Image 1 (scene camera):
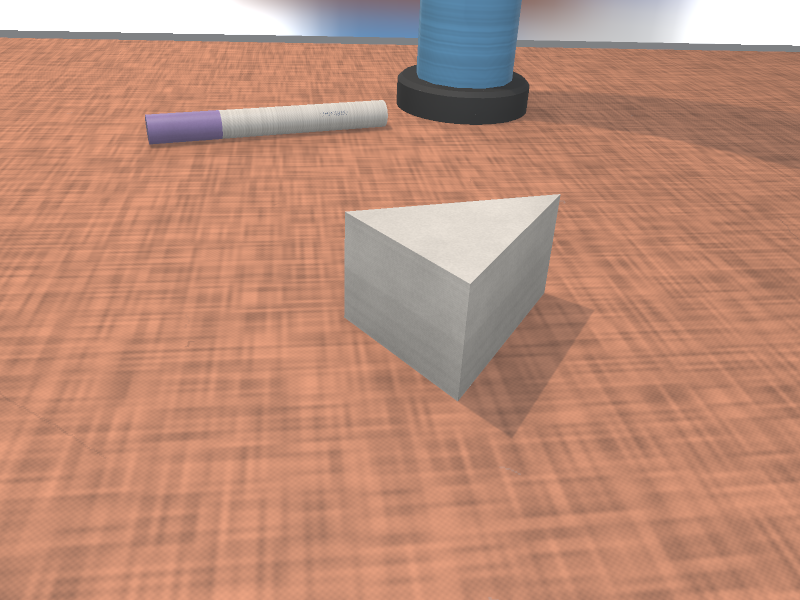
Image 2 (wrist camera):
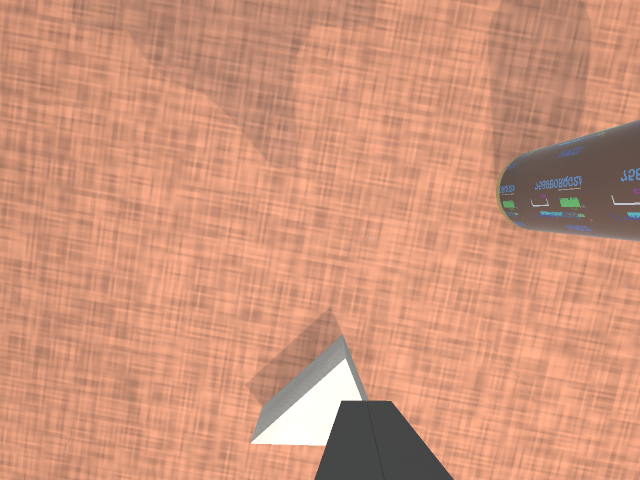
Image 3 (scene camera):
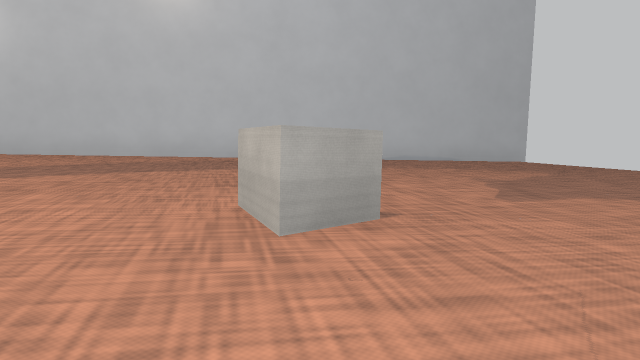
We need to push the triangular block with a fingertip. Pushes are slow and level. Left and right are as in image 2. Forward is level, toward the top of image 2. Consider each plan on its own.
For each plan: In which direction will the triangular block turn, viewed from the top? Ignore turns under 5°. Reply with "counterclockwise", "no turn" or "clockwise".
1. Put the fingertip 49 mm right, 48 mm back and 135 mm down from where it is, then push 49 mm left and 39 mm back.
clockwise
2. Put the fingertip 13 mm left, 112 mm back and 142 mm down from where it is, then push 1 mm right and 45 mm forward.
no turn
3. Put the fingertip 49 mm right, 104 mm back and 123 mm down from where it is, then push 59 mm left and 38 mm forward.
counterclockwise
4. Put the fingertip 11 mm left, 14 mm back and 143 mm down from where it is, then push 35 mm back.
clockwise
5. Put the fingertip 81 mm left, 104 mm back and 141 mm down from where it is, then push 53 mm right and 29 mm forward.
clockwise
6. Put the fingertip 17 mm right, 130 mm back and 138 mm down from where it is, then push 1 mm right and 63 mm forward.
counterclockwise
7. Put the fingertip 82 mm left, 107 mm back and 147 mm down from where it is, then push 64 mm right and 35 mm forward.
clockwise
